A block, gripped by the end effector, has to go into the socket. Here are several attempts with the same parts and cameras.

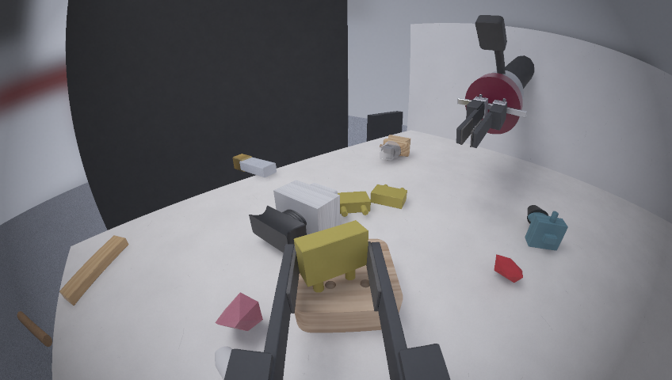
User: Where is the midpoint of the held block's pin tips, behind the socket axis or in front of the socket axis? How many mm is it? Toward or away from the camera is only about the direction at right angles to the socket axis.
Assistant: 0 mm
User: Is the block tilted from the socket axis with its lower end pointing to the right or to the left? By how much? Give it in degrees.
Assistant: right, 2.1°
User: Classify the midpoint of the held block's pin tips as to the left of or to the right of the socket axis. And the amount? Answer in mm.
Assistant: left, 8 mm
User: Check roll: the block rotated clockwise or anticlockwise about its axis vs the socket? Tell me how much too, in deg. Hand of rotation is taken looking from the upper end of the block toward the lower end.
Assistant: anticlockwise, 25.4°
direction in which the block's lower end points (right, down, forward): [0.05, 0.92, 0.40]

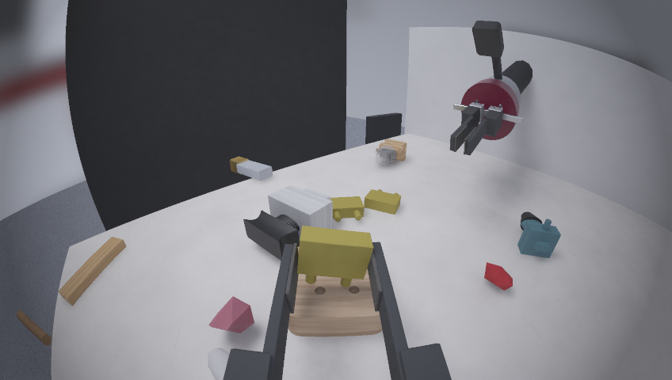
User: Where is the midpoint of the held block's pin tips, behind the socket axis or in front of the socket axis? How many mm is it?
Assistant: behind, 1 mm
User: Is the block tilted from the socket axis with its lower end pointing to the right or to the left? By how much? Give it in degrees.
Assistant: left, 8.4°
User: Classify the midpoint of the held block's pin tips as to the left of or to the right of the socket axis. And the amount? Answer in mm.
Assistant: left, 6 mm
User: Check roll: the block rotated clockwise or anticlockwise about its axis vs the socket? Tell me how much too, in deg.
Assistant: 0.0°
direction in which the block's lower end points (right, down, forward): [-0.15, 0.89, 0.44]

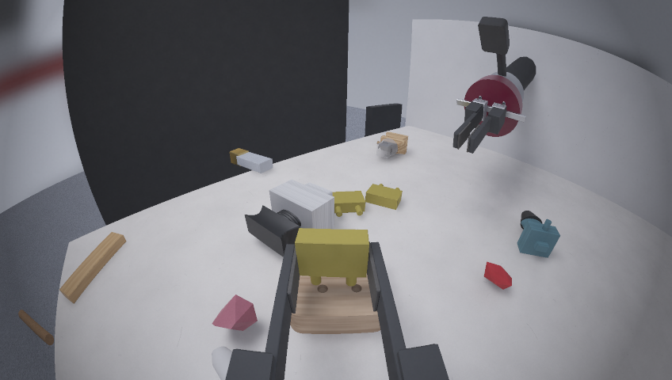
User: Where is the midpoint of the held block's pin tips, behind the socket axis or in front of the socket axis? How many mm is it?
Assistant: 0 mm
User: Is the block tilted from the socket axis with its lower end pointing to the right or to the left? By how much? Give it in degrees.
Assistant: right, 1.6°
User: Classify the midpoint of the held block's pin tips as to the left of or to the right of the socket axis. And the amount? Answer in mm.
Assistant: left, 4 mm
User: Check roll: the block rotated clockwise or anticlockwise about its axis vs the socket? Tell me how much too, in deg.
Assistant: clockwise, 4.3°
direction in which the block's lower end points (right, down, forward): [0.01, 0.90, 0.44]

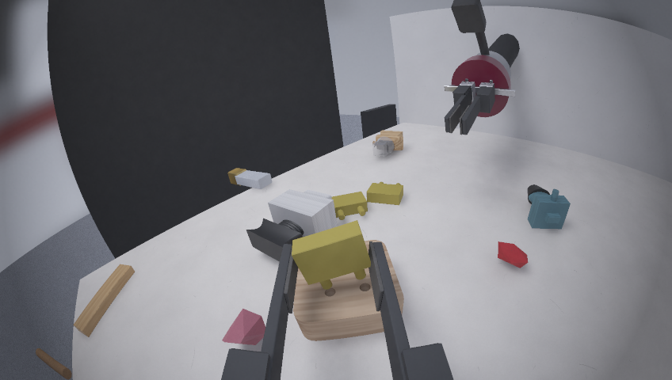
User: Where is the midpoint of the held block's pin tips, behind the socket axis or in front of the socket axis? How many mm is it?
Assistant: behind, 4 mm
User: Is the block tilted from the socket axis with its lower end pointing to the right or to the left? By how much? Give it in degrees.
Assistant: right, 9.9°
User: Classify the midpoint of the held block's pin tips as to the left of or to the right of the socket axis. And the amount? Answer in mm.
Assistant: left, 1 mm
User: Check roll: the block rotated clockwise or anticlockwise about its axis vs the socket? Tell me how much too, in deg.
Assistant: anticlockwise, 2.4°
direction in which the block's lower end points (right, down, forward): [0.29, 0.85, 0.43]

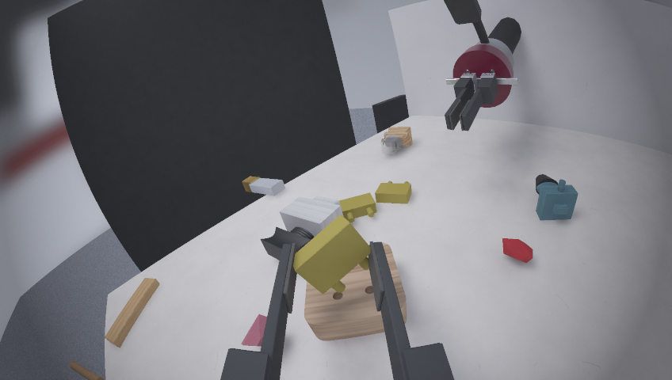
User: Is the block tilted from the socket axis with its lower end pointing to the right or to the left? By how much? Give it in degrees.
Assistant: right, 21.6°
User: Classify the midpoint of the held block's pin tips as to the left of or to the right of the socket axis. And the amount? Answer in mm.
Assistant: right, 3 mm
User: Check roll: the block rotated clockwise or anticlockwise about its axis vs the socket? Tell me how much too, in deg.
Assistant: anticlockwise, 22.2°
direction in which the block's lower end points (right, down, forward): [0.57, 0.71, 0.41]

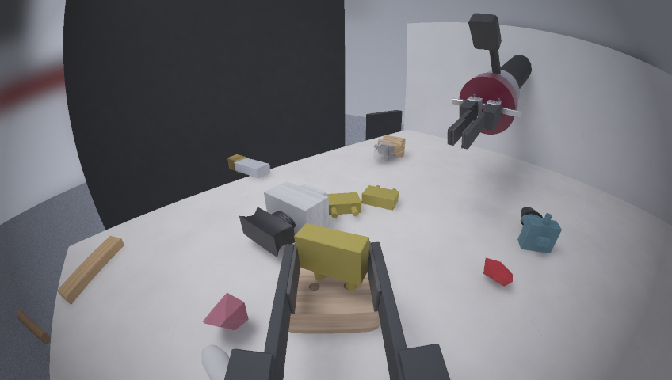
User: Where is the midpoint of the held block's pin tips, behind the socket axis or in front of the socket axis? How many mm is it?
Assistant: behind, 1 mm
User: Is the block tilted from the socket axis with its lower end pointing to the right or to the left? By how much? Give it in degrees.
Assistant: right, 2.9°
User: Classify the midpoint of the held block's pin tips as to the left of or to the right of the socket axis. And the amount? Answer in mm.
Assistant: right, 2 mm
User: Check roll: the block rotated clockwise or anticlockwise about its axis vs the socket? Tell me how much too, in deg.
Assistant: clockwise, 26.1°
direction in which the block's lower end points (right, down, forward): [0.06, 0.89, 0.46]

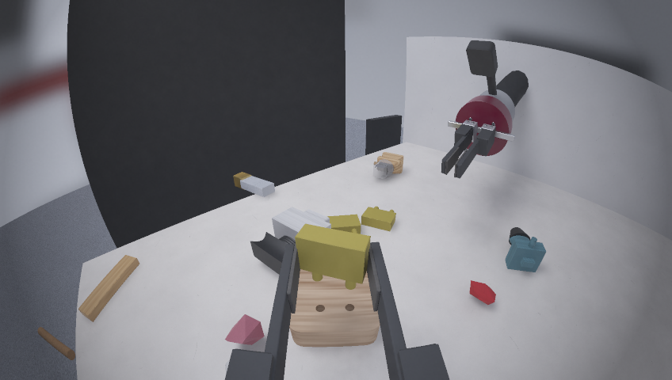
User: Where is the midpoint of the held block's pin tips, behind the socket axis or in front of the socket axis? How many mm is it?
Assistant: in front, 5 mm
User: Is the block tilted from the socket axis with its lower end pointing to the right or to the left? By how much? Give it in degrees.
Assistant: 0.0°
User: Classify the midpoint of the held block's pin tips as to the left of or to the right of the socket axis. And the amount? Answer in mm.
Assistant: 0 mm
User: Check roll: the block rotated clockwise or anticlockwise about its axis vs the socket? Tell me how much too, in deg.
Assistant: clockwise, 20.0°
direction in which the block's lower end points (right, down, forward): [0.01, 0.89, 0.46]

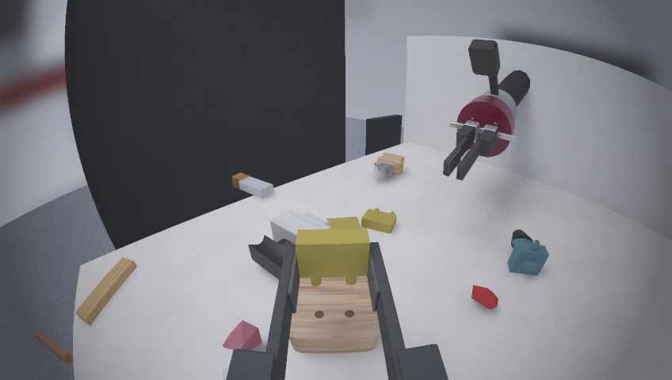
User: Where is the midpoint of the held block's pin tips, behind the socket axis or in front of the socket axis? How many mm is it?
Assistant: 0 mm
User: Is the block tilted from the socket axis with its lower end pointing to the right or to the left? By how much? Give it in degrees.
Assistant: 0.0°
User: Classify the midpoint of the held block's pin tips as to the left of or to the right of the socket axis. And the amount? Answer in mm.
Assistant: 0 mm
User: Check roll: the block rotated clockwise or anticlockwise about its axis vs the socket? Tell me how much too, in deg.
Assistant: 0.0°
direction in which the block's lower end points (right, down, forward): [0.01, 0.90, 0.44]
